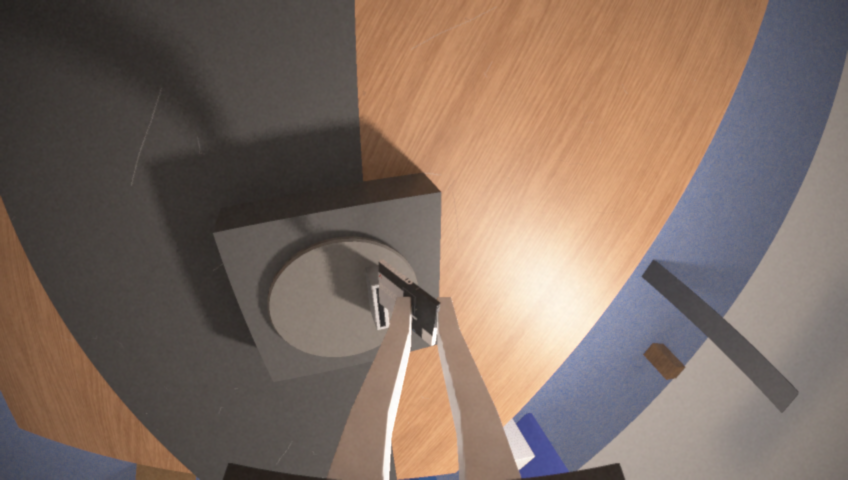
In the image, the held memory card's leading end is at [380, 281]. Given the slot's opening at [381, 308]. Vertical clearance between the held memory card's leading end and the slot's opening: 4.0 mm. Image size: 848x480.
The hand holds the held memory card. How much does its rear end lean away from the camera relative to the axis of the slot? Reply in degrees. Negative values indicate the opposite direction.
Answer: 11
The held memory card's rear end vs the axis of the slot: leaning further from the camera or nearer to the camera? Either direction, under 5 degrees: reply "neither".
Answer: further
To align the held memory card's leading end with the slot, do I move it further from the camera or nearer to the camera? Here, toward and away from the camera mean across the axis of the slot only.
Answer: further
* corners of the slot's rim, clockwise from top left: [375, 288], [382, 286], [386, 326], [380, 327]
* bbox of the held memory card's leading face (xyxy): [377, 258, 382, 302]
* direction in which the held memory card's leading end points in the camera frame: [-0.71, -0.46, 0.54]
